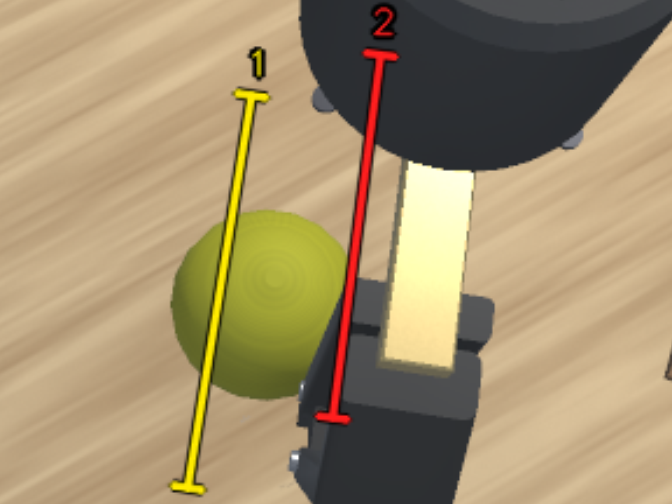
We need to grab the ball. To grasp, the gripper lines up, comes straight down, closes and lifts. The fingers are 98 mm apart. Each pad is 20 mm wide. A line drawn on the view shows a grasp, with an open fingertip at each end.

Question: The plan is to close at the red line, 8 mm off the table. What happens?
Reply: A finger catches its edge, and pushes it aside.
